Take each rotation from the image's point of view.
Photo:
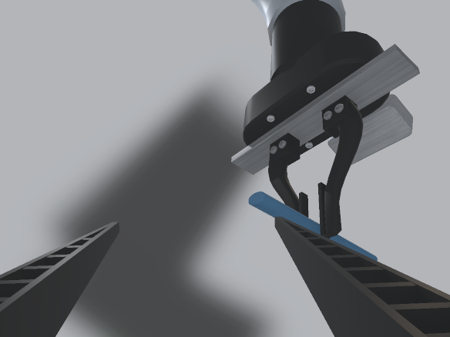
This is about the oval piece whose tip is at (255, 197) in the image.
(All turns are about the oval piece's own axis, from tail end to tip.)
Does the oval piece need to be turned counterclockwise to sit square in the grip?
yes

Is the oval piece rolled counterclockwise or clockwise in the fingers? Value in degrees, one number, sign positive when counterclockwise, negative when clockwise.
-13
